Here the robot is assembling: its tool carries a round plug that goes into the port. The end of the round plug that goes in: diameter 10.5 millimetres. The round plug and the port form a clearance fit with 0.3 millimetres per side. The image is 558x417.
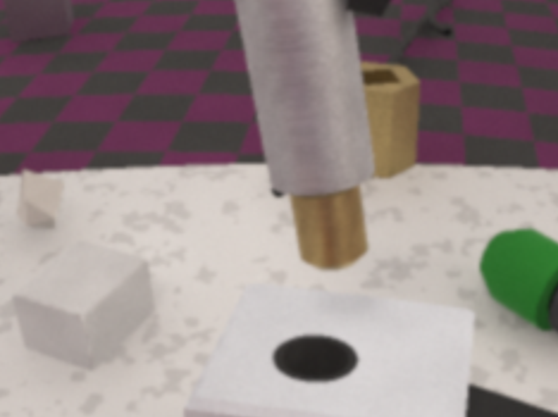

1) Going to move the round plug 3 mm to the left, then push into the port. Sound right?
No. Swing the round plug's tail end 9.4° to the right, pivoting on its leading end. Then make that move, and push it straight in.
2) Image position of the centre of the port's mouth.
(315, 357)
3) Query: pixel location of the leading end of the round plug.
(335, 259)
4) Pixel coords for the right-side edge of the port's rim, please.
(349, 359)
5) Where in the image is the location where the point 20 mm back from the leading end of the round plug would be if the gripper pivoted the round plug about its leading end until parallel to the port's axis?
(339, 136)
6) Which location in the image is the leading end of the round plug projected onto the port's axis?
(317, 260)
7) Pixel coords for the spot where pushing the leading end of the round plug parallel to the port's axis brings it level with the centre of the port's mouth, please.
(331, 356)
